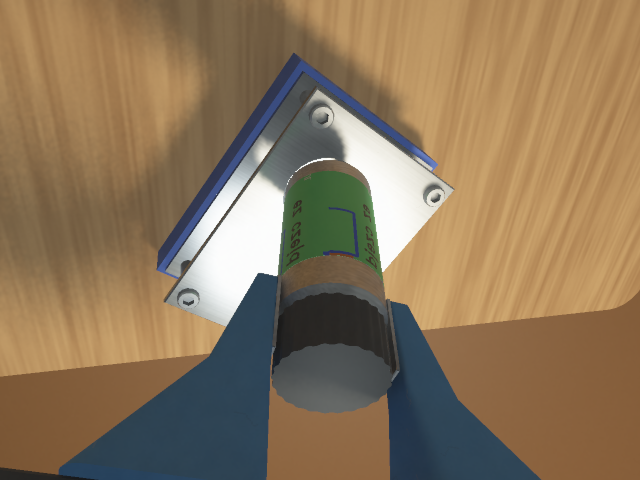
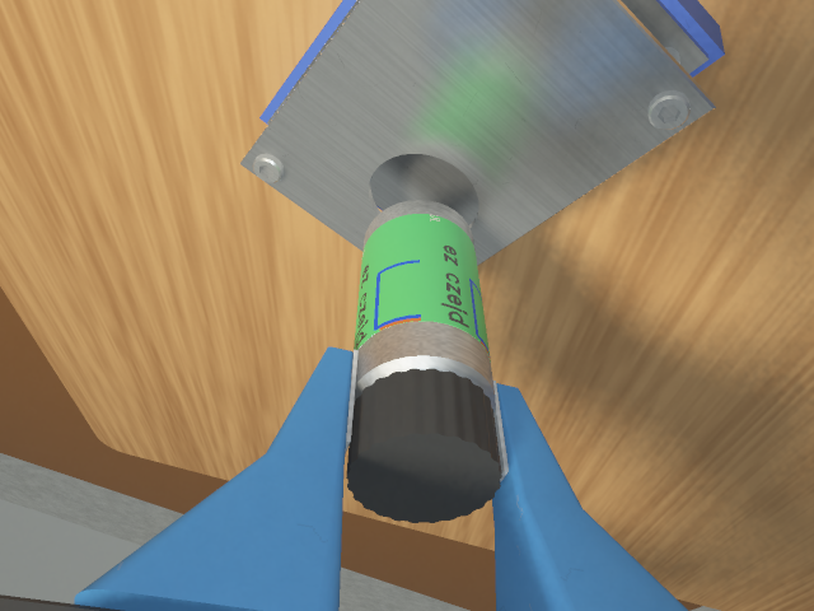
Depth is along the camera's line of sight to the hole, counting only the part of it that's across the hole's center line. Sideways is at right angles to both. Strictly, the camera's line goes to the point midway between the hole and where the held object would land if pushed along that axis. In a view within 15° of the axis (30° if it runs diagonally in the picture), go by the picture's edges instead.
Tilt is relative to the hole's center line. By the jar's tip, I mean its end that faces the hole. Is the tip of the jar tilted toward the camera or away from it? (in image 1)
toward
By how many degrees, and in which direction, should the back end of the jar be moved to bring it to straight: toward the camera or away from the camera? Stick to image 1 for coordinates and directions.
2°, toward the camera
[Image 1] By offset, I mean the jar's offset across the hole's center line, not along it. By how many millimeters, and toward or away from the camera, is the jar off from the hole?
5.1 mm toward the camera.
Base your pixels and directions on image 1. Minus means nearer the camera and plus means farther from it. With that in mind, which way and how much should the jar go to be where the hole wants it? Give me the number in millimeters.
+5.1 mm
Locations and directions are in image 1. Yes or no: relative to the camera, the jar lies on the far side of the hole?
No
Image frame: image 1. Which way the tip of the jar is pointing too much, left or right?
It points too much to the right.
